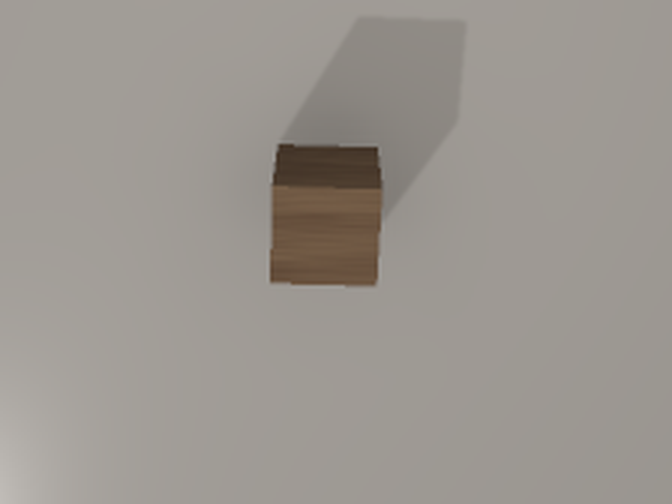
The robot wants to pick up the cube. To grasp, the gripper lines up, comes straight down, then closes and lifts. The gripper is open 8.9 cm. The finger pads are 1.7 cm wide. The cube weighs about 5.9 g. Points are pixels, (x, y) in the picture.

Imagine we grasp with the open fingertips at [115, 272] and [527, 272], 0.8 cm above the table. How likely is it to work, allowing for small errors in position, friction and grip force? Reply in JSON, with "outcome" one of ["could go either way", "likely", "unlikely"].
{"outcome": "likely"}
